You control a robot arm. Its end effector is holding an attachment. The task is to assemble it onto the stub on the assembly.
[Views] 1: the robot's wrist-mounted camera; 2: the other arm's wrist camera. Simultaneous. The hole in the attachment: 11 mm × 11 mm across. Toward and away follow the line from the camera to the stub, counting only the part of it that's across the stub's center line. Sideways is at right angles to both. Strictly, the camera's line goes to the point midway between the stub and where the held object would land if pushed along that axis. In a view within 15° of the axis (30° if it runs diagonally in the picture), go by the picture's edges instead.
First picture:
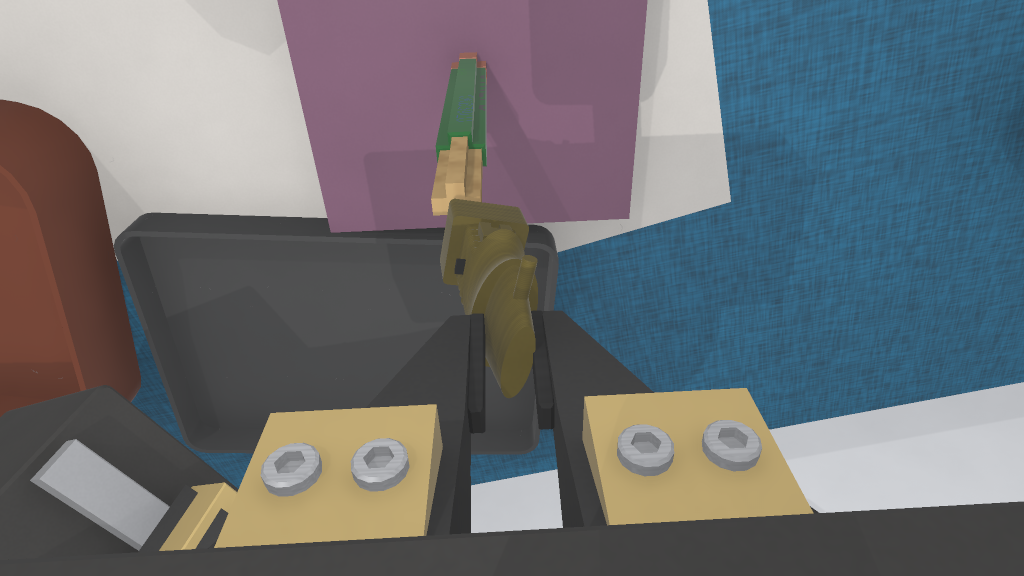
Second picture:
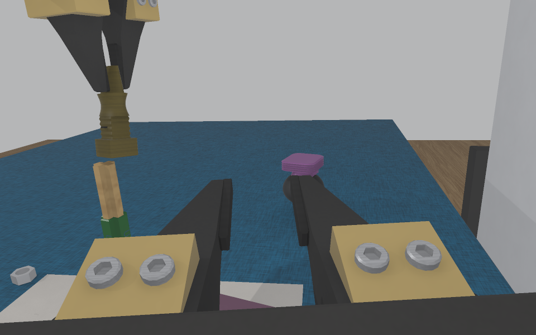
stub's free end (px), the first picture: (456, 206)
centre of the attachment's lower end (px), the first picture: (479, 235)
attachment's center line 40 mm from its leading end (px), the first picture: (513, 348)
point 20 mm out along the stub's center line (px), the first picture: (452, 253)
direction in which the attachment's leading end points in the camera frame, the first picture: [-0.18, -0.52, 0.84]
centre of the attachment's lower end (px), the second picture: (117, 155)
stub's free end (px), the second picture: (103, 163)
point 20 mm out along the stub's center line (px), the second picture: (96, 124)
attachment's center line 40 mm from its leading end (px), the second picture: (110, 74)
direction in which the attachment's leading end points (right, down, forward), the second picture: [0.02, 0.99, 0.16]
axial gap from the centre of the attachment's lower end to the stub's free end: 3.3 mm
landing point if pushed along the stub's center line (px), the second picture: (118, 162)
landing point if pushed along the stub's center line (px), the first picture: (480, 228)
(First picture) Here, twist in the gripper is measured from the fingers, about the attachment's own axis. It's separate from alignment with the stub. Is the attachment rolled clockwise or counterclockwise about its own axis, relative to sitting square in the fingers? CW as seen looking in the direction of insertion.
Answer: clockwise
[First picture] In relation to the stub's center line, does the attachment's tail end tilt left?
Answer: no
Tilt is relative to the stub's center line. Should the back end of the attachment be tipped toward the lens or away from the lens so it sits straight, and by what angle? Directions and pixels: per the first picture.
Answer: Away from the lens, 3°
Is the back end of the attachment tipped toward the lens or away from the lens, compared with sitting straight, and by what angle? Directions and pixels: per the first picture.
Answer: Toward the lens, 3°
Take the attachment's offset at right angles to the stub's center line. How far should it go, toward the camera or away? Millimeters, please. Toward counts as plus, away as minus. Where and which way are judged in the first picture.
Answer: +4.8 mm
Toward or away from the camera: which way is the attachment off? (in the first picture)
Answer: Away from the camera
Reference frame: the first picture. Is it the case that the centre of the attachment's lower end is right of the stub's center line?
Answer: yes
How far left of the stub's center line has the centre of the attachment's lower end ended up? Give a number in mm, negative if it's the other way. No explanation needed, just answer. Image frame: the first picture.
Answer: -5.1
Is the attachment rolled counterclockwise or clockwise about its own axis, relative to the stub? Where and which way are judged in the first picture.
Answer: clockwise
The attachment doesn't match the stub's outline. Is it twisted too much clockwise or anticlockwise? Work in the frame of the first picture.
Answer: clockwise
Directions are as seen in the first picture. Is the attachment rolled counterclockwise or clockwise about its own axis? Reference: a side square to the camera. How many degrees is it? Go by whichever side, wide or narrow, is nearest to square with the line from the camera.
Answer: clockwise, 25 degrees
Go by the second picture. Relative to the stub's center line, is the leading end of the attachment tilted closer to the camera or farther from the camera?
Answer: closer
